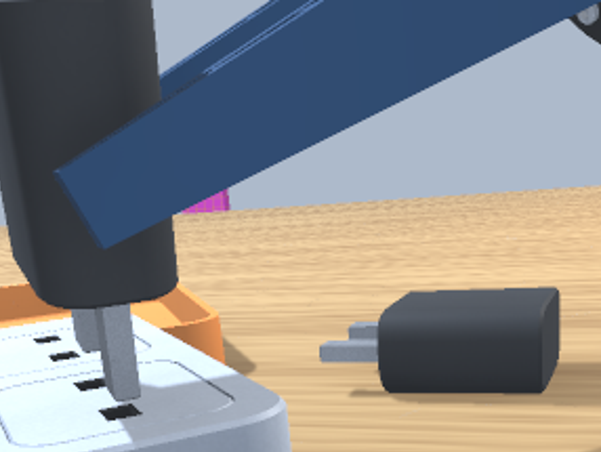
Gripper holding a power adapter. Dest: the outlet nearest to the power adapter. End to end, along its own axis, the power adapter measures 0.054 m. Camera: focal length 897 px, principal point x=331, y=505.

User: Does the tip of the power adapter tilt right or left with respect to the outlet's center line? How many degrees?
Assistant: Left, 2°

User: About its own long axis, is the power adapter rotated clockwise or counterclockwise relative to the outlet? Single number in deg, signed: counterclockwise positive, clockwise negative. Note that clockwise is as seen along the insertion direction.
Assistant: 0

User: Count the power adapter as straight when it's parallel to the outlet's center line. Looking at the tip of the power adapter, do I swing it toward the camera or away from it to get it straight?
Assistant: Toward

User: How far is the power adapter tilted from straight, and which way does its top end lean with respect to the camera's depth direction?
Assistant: 10 degrees, top end toward the camera

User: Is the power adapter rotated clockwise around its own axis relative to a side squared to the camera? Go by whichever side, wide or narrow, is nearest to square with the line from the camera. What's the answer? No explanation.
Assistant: No
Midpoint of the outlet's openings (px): x=105, y=397
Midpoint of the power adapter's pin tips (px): x=106, y=368
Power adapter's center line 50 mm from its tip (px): x=56, y=21
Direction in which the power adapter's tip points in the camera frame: [0.00, 0.85, 0.52]
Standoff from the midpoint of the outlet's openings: 5 mm
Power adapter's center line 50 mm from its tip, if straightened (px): x=42, y=25
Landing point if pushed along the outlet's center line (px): x=111, y=396
